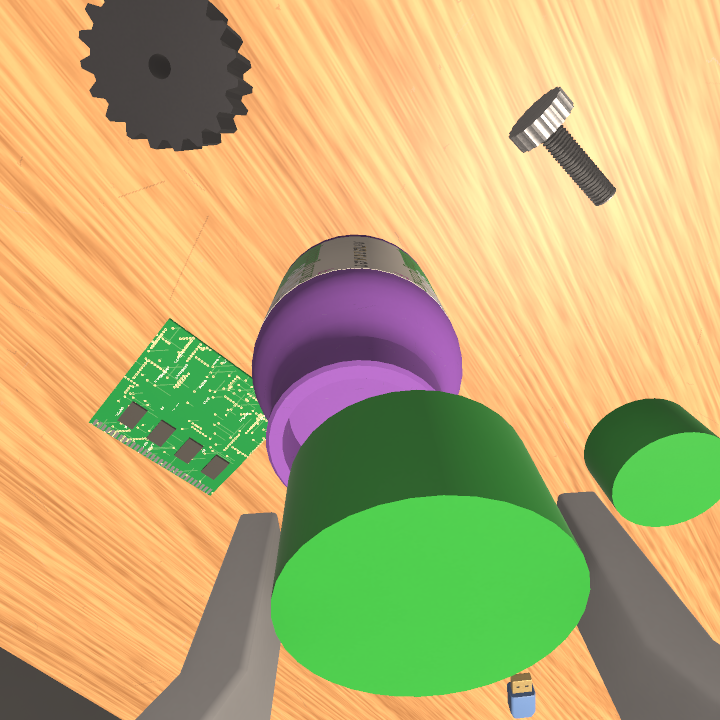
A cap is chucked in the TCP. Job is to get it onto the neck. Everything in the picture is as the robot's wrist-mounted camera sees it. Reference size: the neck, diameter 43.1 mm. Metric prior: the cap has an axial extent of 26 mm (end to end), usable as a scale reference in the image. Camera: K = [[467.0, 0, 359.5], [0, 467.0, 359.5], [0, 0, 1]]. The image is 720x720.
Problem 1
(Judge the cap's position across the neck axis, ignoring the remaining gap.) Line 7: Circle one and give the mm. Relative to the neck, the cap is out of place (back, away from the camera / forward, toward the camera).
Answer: Back, away from the camera, 2.8 mm

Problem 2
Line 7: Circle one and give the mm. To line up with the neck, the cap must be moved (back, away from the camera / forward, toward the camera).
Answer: Forward, toward the camera, 2.8 mm

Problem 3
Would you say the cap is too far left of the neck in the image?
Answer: No

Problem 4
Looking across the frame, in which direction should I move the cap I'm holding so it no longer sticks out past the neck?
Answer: To the left.

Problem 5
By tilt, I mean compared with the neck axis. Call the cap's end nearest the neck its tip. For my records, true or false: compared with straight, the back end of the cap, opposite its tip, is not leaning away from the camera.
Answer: False
